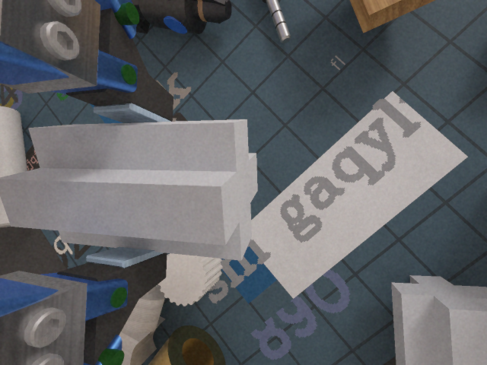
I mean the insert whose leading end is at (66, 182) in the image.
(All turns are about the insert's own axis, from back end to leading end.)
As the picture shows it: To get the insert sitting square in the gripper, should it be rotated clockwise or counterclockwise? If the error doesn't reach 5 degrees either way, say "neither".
Clockwise
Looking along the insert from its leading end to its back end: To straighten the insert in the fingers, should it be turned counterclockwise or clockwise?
Counterclockwise
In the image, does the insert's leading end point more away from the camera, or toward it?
Away
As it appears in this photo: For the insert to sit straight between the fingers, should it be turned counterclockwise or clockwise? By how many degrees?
Clockwise, 19 degrees
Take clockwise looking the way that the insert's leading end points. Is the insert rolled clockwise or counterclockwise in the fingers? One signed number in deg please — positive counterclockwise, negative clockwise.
19
